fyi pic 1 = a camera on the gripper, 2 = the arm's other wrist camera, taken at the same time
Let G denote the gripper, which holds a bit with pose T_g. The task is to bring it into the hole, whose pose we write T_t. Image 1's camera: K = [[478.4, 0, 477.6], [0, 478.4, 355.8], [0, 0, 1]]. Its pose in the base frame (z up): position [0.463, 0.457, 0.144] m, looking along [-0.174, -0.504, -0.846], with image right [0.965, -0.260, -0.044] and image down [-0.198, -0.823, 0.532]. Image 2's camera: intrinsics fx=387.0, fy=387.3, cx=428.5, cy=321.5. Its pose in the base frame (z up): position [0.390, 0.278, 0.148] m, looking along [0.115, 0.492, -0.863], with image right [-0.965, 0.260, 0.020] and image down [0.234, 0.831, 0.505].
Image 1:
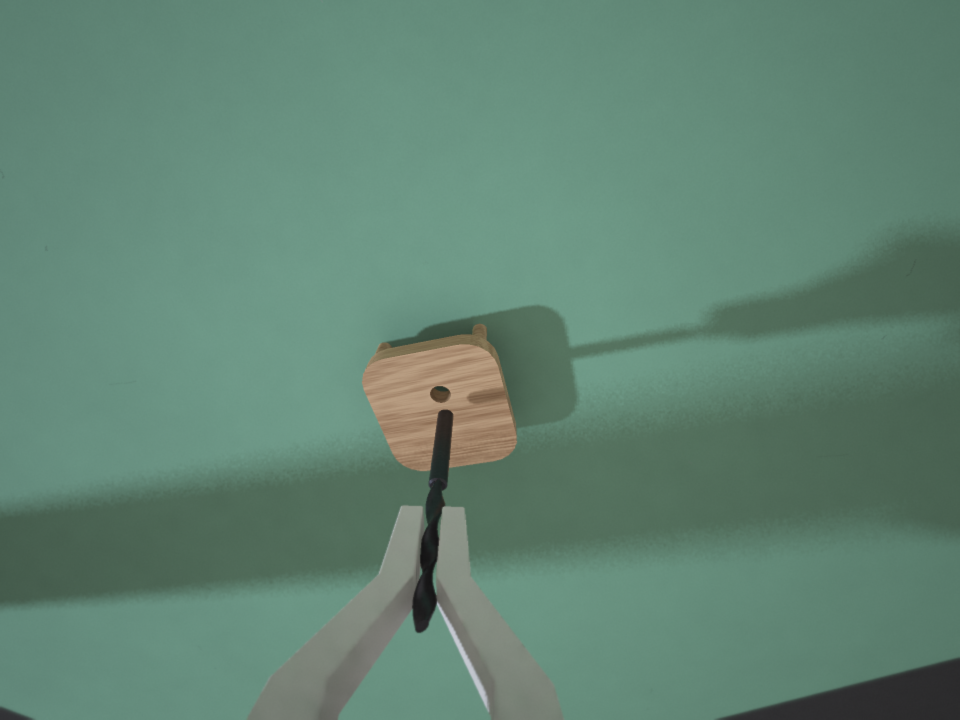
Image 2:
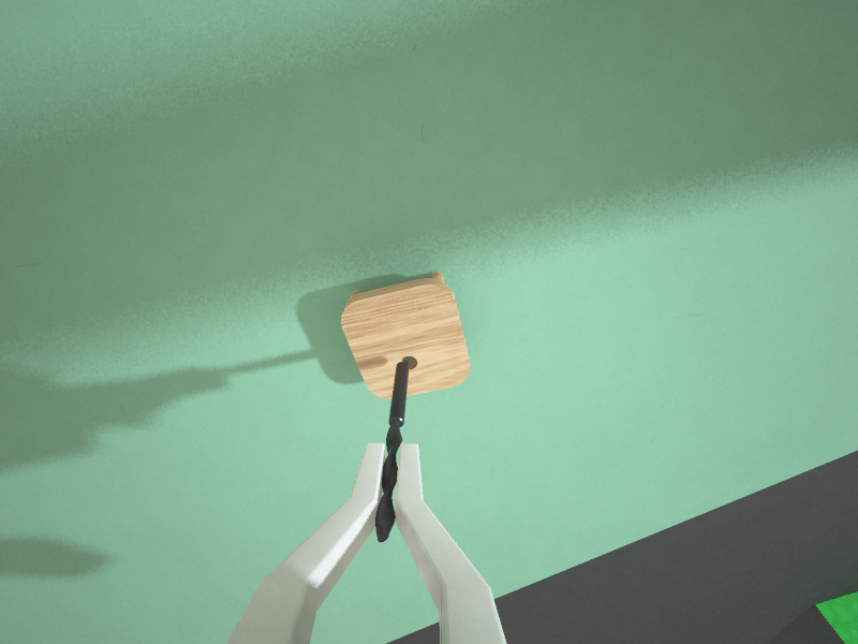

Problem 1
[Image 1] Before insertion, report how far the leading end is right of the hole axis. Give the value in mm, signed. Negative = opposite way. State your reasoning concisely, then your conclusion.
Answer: Leading end at (445,414), hole at (440,394)
Gap along the axis ≈ 6.5 mm
Pushed straight in, it lands at (447,402)
Its miss has a component of 8.5 px right
Scale that way ≈ 3.0 px/mm
Offset = 8.5 / 3.0 = 2.8 mm
Answer: 2.8
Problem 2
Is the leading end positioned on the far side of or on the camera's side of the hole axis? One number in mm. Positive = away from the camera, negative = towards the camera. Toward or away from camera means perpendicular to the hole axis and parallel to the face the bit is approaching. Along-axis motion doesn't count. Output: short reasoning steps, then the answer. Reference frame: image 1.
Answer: Image 1: leading end at (445,414), hole at (440,394)
Image 2: leading end at (402,366), hole at (409,362)
Let g be the gap along the axis, d the offset away from image 1's camera, and s the offset to the right in image 1
s ≈ 2.8 mm
In image 1 it looks 6.1 mm out along the axis: 0.61 g + 0.79 d - 0.01 s = 6.1
In image 2 it looks 1.4 mm out along the axis: 0.59 g - 0.8 d - 0.09 s = 1.4
Solving: g = 6.5 mm, d = 2.7 mm
Answer: 2.7
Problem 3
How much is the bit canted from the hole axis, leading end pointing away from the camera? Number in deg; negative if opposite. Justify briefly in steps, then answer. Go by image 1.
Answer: Leading end at (445,414)
50 mm back along its center line: (430,547)
If it were straight, that would be at (424,549)
The difference has a component of 2.9 px towards the camera
At about 2.67 px/mm, that's 2.9 / 2.67 = 1.1 mm
Its back end leans asin(1.1 / 50) = 1° that way, so its leading end points away from the camera
Answer: 1
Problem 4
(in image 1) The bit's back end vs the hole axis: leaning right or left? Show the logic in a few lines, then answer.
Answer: Leading end at (445,414)
50 mm back along its center line: (430,547)
If it were straight, that would be at (424,549)
The difference has a component of 6.1 px right
At about 4.26 px/mm, that's 6.1 / 4.26 = 1.4 mm
Its back end leans asin(1.4 / 50) = 2° that way, so its leading end points left
Answer: right
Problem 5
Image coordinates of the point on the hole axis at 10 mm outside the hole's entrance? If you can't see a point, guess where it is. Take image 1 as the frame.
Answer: (436,413)
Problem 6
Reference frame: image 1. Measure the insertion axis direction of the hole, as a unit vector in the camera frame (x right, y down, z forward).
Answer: [0.04, -0.53, 0.85]
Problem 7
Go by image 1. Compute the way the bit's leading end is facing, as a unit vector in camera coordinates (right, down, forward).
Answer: [0.01, -0.52, 0.85]
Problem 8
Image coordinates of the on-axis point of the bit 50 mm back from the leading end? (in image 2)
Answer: (390,473)
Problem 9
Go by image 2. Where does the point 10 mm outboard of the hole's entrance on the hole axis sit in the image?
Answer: (408,378)
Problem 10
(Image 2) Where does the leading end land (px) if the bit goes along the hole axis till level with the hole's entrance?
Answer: (403,356)
